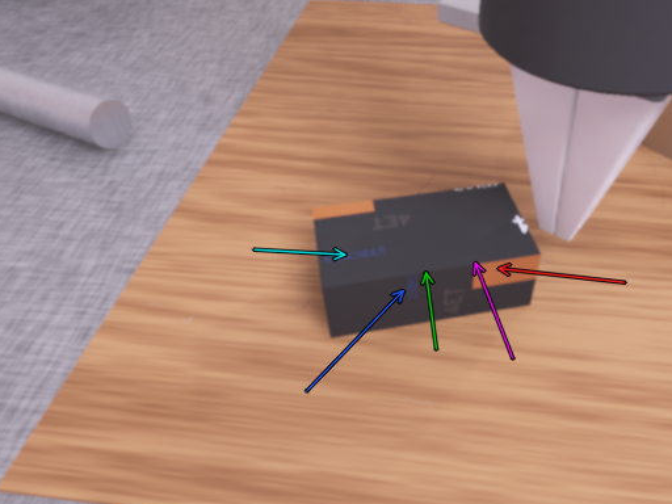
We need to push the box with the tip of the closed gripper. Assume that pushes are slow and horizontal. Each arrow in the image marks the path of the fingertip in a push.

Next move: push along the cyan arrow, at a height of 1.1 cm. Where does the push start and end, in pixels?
From [254, 249] to [344, 254]

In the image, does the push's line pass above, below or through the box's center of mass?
Through it

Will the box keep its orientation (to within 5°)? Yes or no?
Yes
